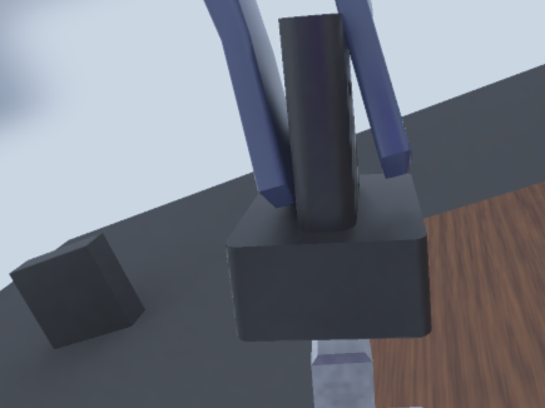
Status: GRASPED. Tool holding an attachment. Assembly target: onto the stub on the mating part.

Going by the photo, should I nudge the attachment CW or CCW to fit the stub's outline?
Nudge it 5° CCW.
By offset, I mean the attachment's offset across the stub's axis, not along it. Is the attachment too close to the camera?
Yes.
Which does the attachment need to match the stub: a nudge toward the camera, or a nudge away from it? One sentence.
It needs a nudge away from the camera.
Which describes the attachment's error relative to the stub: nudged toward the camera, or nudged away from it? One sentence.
It's nudged toward the camera.
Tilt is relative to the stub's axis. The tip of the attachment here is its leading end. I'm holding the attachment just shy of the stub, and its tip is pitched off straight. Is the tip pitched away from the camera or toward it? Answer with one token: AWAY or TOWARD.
TOWARD
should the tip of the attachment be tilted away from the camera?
yes
